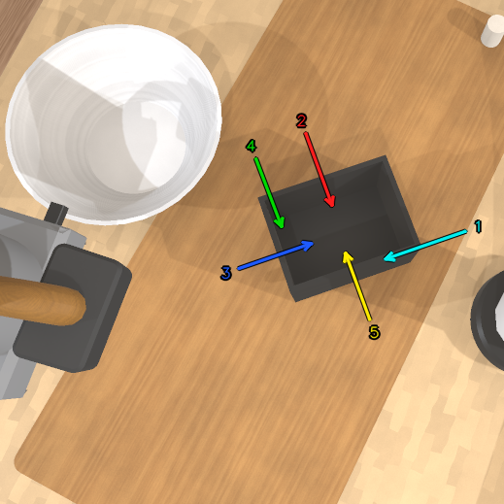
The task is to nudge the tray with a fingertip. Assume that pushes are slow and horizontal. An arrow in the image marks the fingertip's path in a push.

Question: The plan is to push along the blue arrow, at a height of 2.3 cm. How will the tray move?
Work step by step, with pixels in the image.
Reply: The push goes from (238, 268) to (311, 243).
In the image, it goes mostly right.
The center of mass is at (338, 233).
The push's line passes through the center of mass.
Pushing right, through the center of mass, slides it with almost no turn.
Answer: It slides along with almost no turn.
